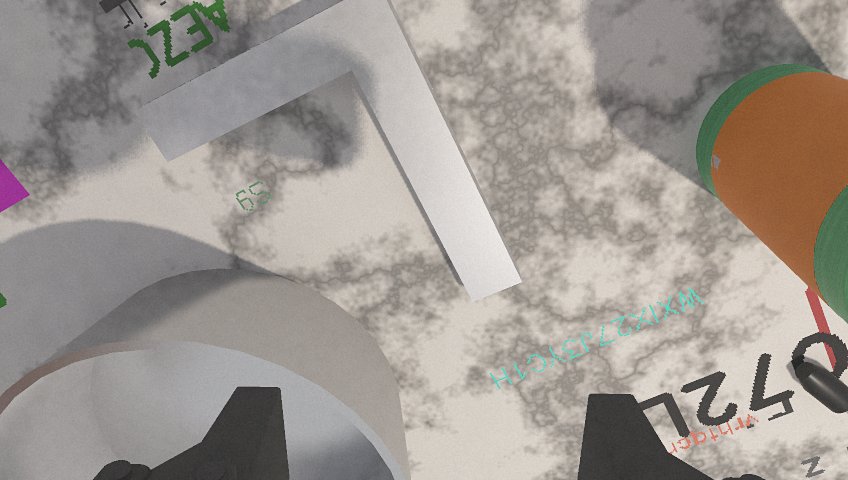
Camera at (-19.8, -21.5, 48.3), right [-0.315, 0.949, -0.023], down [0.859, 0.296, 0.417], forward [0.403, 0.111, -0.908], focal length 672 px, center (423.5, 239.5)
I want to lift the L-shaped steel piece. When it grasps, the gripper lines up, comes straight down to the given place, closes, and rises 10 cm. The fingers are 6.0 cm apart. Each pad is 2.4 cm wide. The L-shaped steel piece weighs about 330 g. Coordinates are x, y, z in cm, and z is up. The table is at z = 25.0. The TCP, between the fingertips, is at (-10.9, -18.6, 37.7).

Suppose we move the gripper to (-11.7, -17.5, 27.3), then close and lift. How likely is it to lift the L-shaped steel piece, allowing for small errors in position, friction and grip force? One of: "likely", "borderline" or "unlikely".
unlikely

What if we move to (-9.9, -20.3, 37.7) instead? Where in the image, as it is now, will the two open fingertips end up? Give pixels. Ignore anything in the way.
(194, 453) and (485, 459)
